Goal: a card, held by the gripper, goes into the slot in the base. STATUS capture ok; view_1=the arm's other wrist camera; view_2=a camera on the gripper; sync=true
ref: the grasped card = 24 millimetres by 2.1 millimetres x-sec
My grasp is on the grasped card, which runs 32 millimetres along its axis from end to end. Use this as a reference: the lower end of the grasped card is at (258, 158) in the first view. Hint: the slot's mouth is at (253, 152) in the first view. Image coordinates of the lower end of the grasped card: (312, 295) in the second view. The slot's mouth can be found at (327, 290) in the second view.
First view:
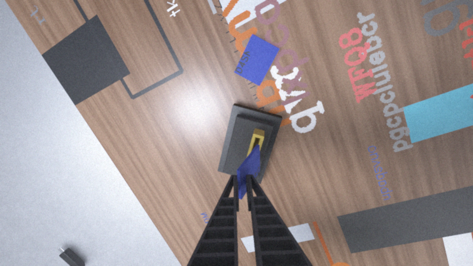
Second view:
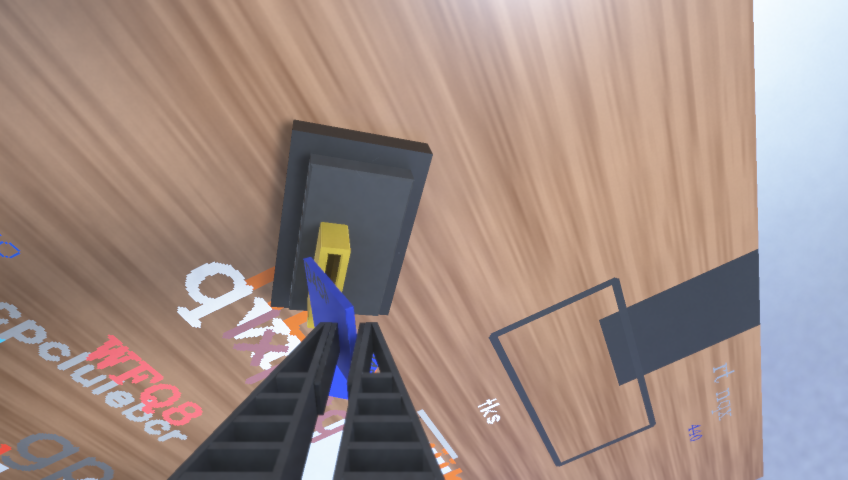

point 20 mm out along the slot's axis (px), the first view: (251, 165)
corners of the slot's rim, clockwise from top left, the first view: (255, 137), (260, 138), (251, 167), (247, 166)
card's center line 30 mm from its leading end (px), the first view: (240, 183)
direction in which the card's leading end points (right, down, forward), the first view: [0.47, -0.45, 0.76]
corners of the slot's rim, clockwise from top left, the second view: (328, 254), (341, 255), (327, 323), (315, 322)
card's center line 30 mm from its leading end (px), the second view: (351, 347)
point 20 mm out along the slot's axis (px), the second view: (329, 337)
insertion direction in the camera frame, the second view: [-0.18, -0.54, 0.82]
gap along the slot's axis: 4.1 mm
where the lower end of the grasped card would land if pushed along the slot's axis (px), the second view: (312, 286)
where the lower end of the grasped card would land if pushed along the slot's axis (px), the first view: (258, 155)
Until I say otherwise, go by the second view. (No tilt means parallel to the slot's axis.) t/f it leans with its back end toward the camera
true
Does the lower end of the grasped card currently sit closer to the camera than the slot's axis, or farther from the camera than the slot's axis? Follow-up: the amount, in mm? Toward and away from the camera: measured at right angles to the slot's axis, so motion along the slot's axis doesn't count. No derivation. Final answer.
closer, 1.7 mm
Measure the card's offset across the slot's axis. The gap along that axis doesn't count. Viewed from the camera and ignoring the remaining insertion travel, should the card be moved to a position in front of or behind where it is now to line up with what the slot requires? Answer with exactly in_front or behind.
behind
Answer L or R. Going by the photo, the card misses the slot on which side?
L
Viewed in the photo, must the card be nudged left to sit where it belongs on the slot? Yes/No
No
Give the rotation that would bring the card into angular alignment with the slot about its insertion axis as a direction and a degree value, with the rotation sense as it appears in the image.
clockwise 14 deg
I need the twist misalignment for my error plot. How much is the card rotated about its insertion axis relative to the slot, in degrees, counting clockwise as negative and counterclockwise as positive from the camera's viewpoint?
14°
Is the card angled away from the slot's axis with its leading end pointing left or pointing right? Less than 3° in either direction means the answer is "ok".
left
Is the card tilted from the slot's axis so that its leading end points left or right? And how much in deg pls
left, 18°
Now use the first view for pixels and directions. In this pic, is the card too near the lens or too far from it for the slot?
Too far
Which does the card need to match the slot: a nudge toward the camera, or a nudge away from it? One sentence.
It needs a nudge toward the camera.
